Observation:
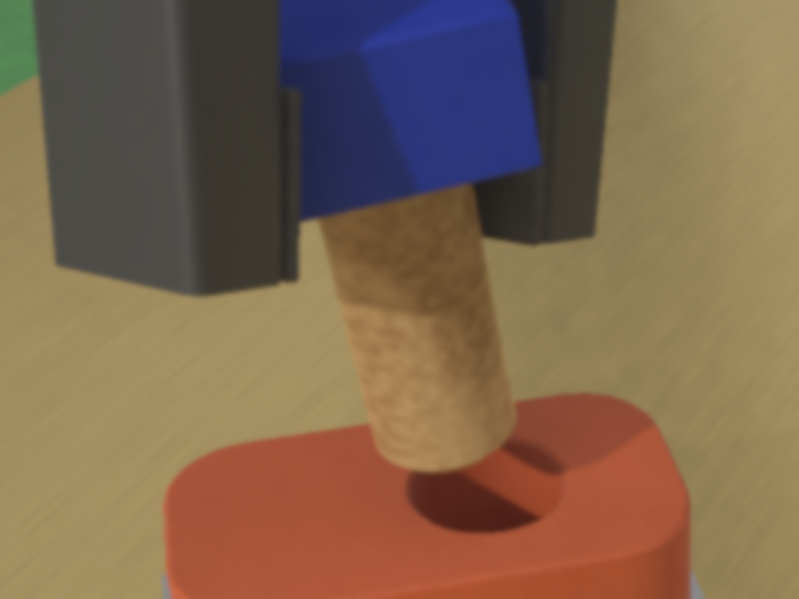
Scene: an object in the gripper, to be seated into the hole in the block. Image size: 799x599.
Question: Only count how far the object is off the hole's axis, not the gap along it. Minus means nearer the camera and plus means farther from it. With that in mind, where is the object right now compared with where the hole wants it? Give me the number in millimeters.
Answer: -2 mm
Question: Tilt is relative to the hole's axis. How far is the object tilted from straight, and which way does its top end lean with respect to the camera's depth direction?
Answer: 2 degrees, top end toward the camera
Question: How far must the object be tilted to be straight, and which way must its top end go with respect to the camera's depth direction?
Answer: 2 degrees, top end away from the camera
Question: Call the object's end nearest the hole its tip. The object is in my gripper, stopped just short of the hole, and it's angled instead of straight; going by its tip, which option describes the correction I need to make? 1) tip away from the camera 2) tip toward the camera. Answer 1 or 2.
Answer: 2
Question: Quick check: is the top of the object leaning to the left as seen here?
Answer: Yes.
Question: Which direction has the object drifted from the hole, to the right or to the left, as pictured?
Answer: It has drifted to the left.
